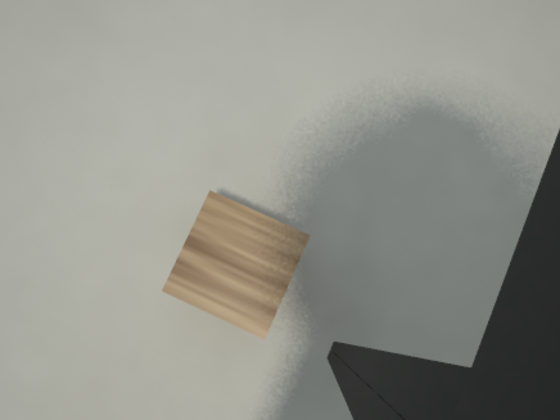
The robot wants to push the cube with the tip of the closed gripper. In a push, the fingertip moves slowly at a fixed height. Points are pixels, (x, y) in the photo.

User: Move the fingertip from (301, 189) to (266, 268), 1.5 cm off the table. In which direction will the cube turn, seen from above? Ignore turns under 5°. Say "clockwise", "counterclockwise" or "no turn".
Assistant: clockwise
